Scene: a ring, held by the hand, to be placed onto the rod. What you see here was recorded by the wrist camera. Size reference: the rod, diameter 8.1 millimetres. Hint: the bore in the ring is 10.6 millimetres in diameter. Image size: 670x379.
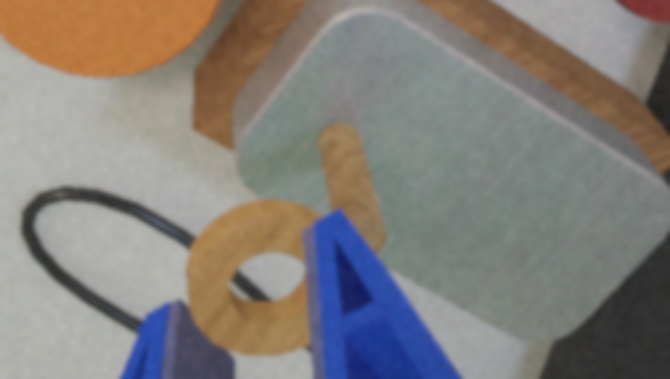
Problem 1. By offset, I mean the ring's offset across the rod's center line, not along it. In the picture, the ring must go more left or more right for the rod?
More right
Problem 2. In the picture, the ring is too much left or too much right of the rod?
Too much left
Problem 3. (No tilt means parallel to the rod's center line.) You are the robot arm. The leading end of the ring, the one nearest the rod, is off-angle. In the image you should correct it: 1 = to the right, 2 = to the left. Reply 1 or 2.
1
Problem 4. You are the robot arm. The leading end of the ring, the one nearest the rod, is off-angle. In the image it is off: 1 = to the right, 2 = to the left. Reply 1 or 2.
2
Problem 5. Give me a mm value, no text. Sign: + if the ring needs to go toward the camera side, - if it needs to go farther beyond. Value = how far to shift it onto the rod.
-18.6
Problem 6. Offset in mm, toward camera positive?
18.6 mm
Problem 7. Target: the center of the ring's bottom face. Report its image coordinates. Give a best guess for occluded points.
(265, 267)
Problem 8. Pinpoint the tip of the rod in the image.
(362, 241)
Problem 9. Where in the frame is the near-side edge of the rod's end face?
(359, 224)
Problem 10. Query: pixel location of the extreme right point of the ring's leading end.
(343, 252)
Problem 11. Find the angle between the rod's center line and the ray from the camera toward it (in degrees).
37°
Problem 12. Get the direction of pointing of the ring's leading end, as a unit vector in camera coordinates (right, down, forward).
[-0.12, -0.33, 0.93]
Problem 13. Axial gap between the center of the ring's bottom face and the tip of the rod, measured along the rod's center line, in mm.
27.1 mm
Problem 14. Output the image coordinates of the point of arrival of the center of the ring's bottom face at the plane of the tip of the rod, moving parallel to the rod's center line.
(256, 156)
